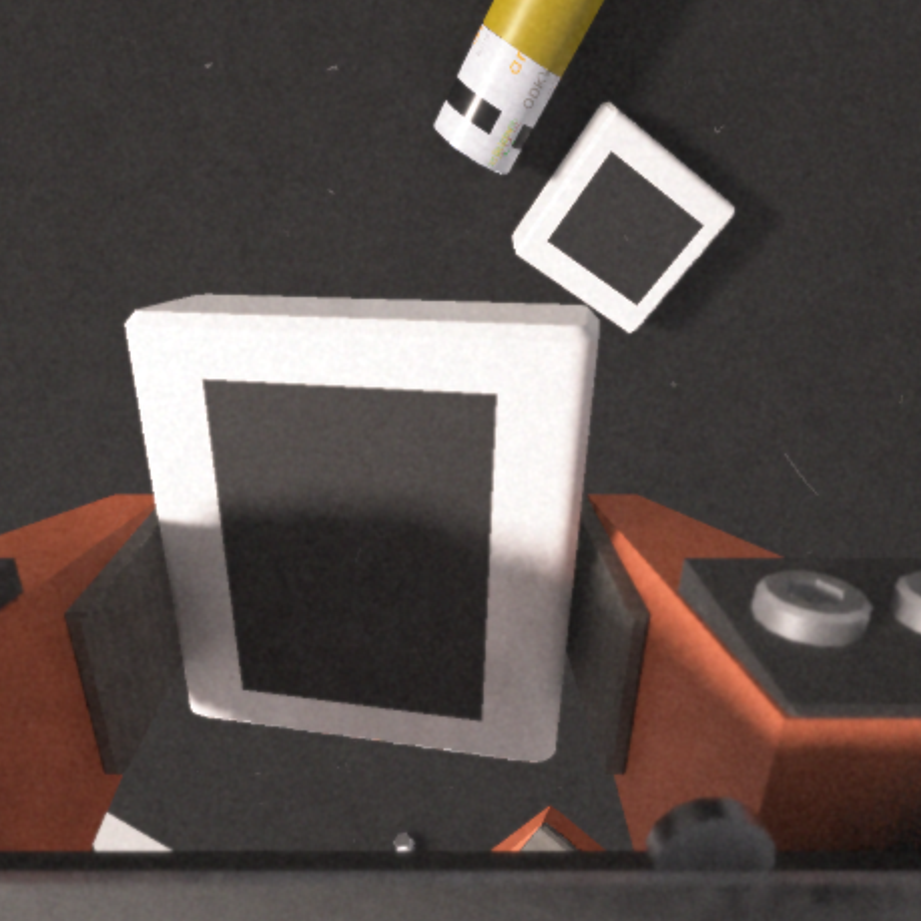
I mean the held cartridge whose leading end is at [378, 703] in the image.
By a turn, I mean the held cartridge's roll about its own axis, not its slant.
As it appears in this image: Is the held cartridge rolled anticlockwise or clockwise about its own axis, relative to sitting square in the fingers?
clockwise

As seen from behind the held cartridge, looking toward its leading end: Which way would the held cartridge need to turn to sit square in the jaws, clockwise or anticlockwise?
anticlockwise

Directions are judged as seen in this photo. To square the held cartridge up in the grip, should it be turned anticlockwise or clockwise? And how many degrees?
12° anticlockwise

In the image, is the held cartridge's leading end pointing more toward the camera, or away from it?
away
